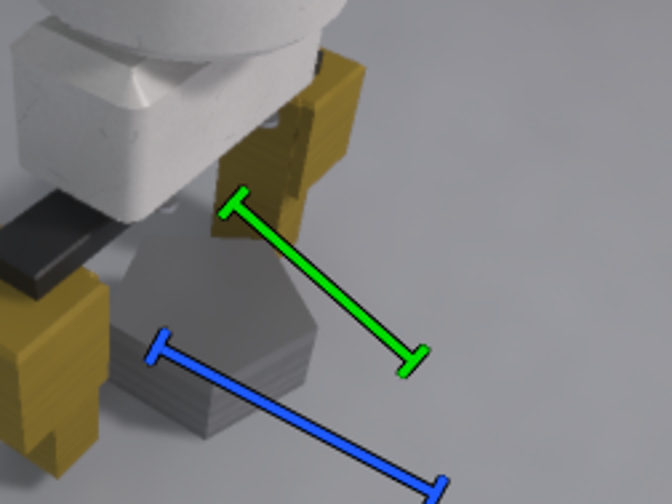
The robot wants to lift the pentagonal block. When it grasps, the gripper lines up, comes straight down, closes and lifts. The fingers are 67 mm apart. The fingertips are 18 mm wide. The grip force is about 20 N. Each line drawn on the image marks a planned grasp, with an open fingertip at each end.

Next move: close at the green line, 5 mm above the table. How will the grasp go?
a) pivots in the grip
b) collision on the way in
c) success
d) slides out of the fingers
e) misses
e
